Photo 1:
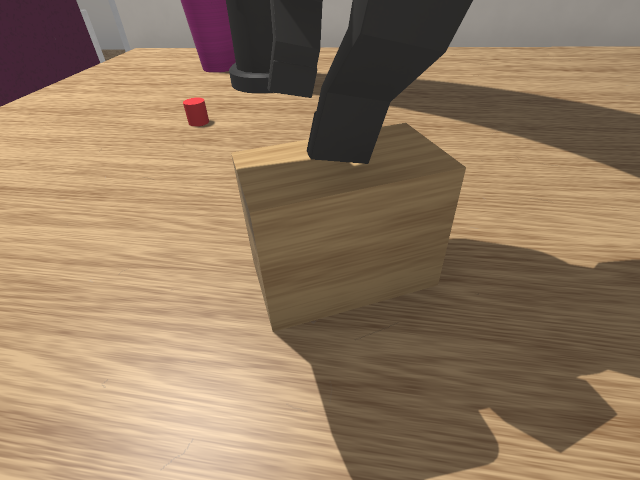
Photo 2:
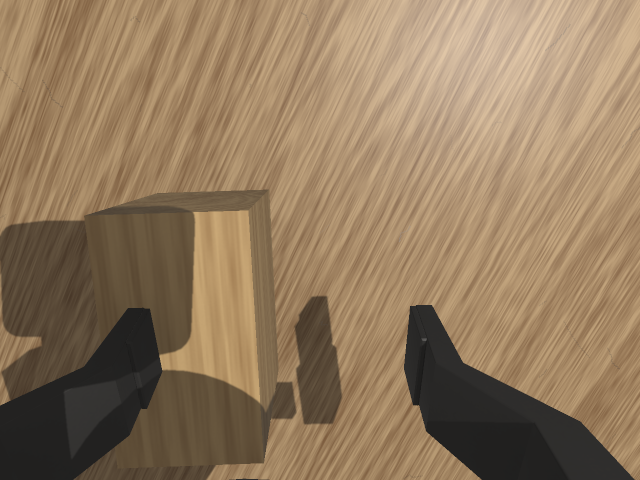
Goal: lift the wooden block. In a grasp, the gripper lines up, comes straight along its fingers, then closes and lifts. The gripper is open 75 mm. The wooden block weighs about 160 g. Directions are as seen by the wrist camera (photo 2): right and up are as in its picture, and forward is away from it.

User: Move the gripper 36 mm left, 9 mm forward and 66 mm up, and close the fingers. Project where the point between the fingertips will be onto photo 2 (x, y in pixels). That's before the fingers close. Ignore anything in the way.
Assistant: [172, 127]

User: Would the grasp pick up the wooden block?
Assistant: No.
